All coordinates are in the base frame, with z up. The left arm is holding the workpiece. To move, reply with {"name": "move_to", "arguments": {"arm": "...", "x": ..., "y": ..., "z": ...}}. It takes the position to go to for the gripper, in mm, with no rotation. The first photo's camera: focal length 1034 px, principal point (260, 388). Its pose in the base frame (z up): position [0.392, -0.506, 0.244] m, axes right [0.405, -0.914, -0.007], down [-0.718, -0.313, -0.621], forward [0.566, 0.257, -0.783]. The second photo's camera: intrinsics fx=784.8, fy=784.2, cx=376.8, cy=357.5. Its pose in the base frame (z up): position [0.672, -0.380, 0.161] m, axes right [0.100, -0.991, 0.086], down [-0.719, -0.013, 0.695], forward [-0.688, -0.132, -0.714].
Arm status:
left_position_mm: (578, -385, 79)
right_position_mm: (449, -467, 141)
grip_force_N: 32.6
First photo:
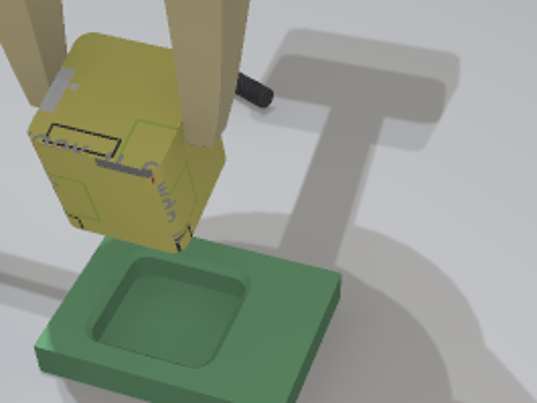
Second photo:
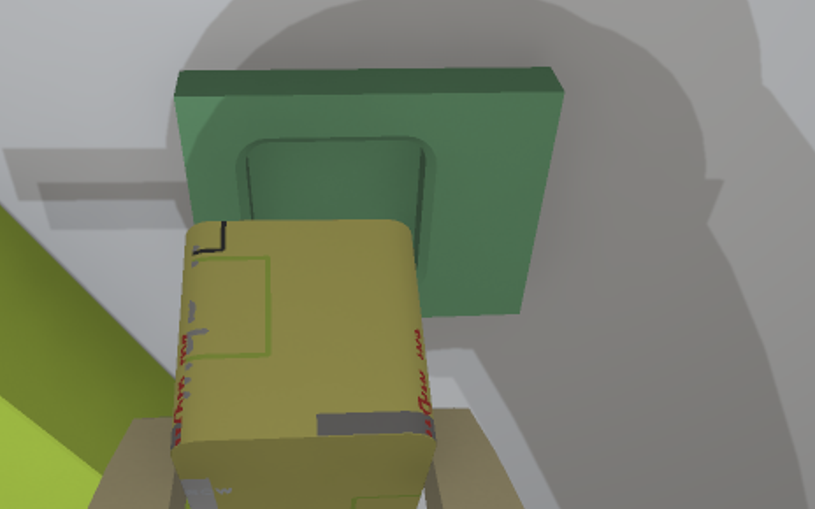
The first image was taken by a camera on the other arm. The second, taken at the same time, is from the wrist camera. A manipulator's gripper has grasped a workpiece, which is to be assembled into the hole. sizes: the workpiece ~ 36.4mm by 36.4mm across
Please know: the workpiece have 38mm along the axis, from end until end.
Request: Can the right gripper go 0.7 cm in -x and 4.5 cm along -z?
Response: {"name": "move_to", "arguments": {"arm": "right", "x": 442, "y": -467, "z": 96}}
